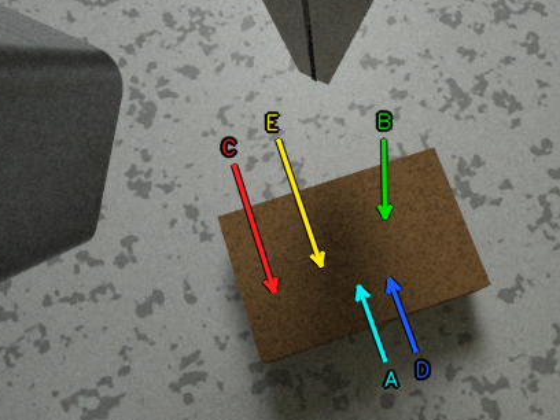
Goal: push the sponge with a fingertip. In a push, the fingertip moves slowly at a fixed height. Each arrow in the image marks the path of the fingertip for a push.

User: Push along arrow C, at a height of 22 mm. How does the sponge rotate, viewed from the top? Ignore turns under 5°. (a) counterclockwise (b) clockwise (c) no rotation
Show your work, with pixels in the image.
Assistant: The push goes from [234, 165] to [273, 290].
In the image, it goes mostly down.
The center of mass is at [350, 256].
The push's line passes left of the center of mass.
Pushing down, left of the center of mass, turns it counterclockwise.
Answer: a
